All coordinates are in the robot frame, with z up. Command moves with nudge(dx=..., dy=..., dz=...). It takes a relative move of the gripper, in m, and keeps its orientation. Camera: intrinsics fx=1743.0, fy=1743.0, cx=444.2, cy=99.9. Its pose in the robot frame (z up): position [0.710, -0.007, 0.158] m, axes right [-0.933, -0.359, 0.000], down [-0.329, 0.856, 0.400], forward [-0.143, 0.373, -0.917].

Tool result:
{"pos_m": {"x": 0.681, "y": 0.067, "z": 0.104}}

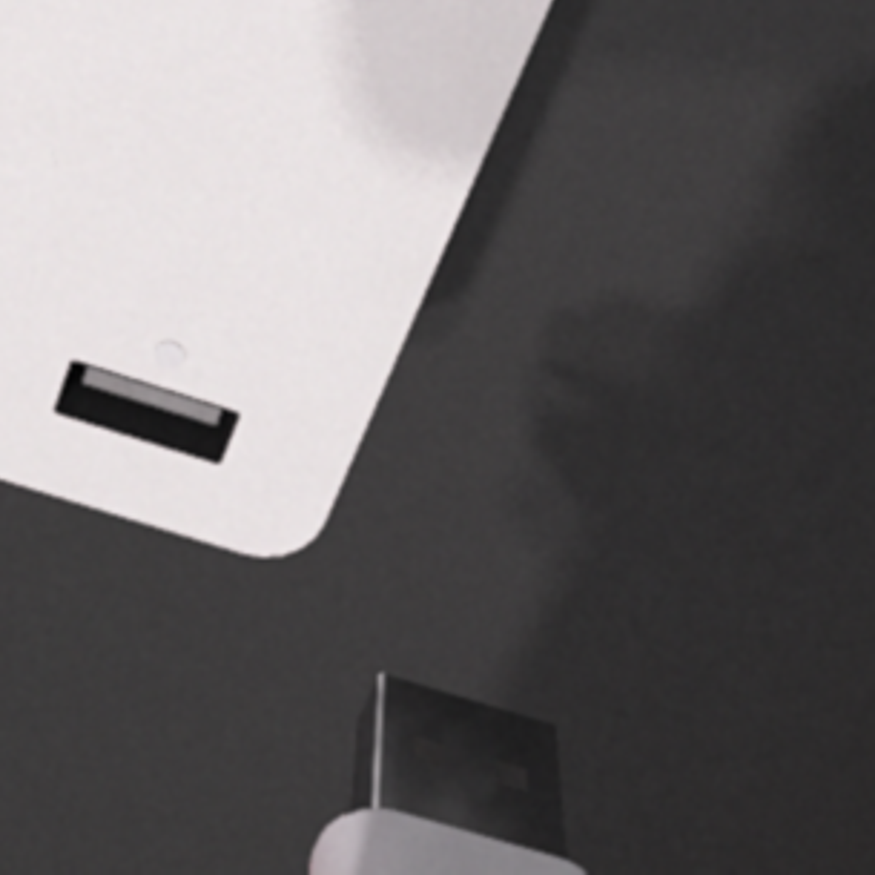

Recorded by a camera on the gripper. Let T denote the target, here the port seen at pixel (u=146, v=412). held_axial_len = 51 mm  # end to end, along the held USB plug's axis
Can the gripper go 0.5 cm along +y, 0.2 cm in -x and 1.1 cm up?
nudge(dx=-0.002, dy=0.005, dz=0.011)
